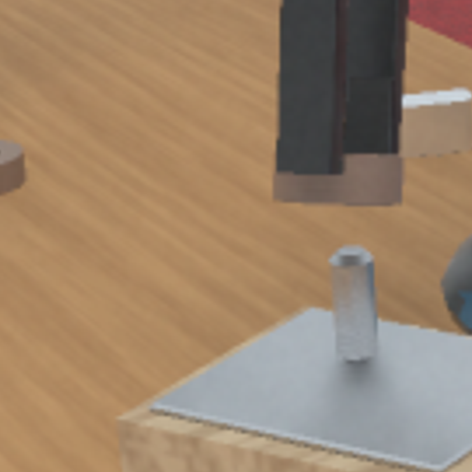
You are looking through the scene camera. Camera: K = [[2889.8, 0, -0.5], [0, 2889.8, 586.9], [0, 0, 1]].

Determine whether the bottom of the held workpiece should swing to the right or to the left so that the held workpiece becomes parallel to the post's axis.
Right

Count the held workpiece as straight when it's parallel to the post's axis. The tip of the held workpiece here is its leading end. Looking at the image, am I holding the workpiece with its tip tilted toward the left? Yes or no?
Yes

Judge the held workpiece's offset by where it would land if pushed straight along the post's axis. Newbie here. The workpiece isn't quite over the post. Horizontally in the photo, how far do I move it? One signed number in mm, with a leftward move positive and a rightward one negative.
-1.9 mm

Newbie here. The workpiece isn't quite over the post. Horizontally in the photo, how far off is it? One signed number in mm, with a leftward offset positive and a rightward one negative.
+1.9 mm

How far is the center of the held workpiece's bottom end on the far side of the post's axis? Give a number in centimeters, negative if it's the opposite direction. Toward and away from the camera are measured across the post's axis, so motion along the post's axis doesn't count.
-0.36

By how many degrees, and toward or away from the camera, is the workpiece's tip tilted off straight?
17 degrees, toward the camera.

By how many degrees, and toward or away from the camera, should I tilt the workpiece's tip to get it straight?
17 degrees, away from the camera.
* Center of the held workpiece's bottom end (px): [337, 202]
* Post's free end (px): [350, 250]
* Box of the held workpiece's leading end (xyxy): [272, 198, 401, 205]
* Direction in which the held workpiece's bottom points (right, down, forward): [-0.03, 0.98, 0.18]
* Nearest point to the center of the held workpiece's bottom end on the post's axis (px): [346, 195]
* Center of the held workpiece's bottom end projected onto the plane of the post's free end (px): [341, 258]
